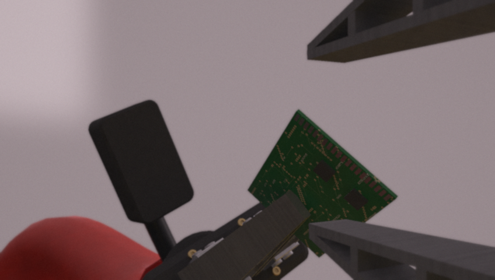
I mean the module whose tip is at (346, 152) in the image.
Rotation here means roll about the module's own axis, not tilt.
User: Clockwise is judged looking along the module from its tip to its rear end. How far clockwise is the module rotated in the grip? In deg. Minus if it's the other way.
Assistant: -11
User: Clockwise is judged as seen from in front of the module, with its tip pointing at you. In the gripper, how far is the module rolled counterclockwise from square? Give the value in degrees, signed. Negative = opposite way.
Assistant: 11
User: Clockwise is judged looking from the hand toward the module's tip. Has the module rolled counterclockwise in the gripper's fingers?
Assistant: No
